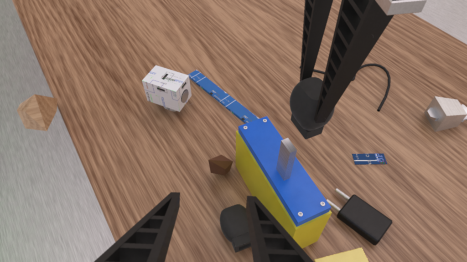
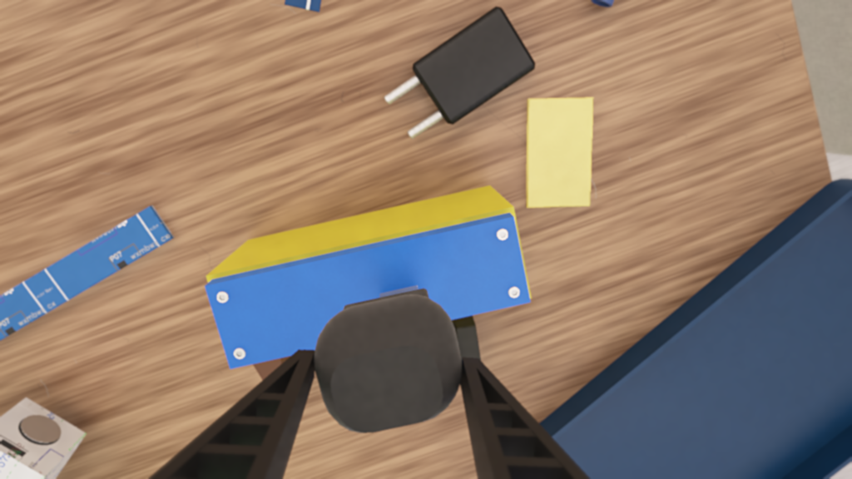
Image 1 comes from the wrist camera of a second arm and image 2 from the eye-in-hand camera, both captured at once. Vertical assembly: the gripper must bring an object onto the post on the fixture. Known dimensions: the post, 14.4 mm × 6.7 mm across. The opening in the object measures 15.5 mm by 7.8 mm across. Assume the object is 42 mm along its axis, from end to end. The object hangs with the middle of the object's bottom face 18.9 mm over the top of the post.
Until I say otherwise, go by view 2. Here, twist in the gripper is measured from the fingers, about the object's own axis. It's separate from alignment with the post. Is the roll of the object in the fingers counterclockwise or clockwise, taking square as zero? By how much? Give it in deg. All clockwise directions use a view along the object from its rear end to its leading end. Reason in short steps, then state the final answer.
Across its leading end, its midline runs from [349, 331] to [432, 313]
Square in the fingers, that would run from [348, 320] to [433, 325]
So it's rolled about 16° counterclockwise
Final answer: counterclockwise, 16°
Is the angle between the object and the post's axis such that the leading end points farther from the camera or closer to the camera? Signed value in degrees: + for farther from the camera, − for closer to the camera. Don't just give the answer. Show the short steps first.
If it were straight, the object would be seen about 19° from end-on
It's seen about 19° from end-on
Its rear end leans 19 - 19 = 0°
Final answer: 0
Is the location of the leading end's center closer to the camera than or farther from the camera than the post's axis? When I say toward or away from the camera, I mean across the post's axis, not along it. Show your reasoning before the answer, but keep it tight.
View 2: leading end at [391, 322], post at [399, 340]
View 1: leading end at [305, 126], post at [289, 145]
Let g be the gap along the axis, d the offset away from view 2's camera, and s the offset to the right in view 2
s ≈ -2.8 mm
In view 2 it looks -4.7 mm out along the axis: 0.36 g + 0.93 d + 0.02 s = -4.7
In view 1 it looks 17.7 mm out along the axis: 0.61 g - 0.34 d - 0.71 s = 17.7
Solving: g = 18.9 mm, d = -12.3 mm
Final answer: closer
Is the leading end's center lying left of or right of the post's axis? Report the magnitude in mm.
left, 2.8 mm
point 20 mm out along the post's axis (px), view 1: [292, 130]
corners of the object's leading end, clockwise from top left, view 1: [290, 119], [306, 113], [322, 133], [305, 139]
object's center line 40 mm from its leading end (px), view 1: [315, 90]
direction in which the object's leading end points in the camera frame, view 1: [0.00, 0.63, 0.78]
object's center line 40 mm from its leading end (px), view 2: [387, 386]
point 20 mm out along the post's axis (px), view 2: [399, 366]
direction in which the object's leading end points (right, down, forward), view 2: [-0.03, -0.20, 0.98]
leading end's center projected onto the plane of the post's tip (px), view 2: [392, 301]
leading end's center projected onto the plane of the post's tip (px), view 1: [302, 140]
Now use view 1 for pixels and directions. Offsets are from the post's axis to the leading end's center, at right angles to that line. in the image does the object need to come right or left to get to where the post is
left
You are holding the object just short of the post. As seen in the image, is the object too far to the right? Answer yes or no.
Yes
